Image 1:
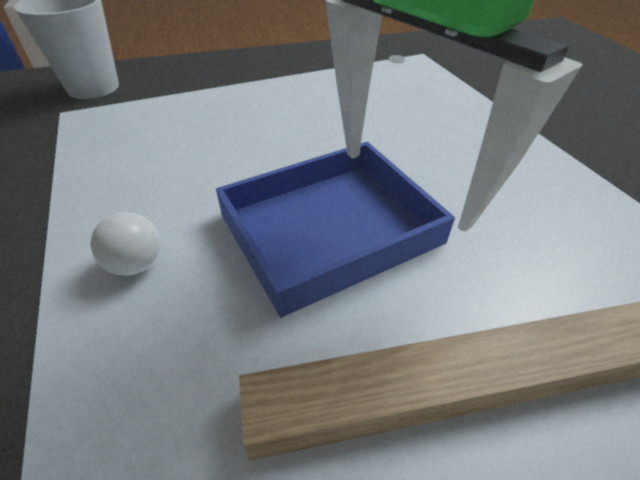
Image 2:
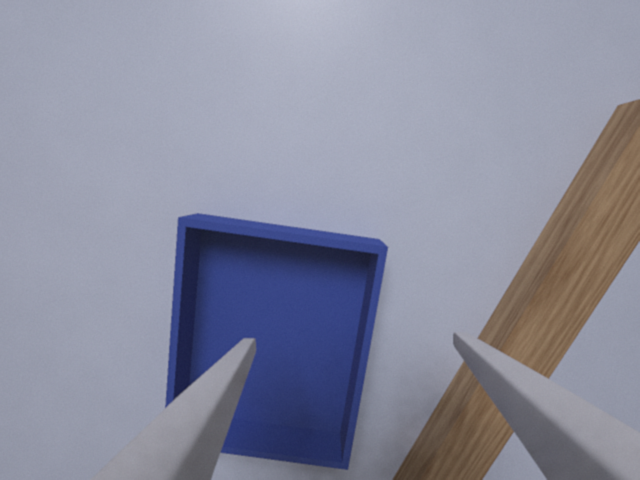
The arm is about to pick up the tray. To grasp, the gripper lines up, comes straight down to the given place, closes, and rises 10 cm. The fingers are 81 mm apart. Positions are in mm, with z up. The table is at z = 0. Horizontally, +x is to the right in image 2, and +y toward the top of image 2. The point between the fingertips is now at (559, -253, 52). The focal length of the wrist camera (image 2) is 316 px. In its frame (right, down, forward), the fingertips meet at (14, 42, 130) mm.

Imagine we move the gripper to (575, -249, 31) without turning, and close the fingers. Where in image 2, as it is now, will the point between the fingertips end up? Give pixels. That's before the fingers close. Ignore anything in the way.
(383, 312)

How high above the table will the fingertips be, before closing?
31 mm

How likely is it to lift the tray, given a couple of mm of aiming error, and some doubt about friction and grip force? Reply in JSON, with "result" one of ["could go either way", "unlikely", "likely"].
{"result": "unlikely"}
